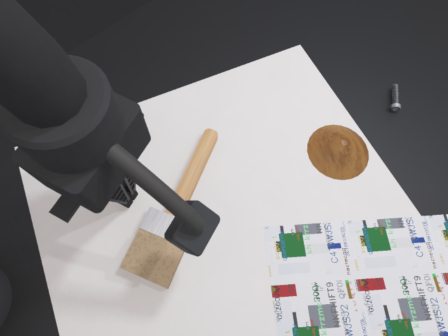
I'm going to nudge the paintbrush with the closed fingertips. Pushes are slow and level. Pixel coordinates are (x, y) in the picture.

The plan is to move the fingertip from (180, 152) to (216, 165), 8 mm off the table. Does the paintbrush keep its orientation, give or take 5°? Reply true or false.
false
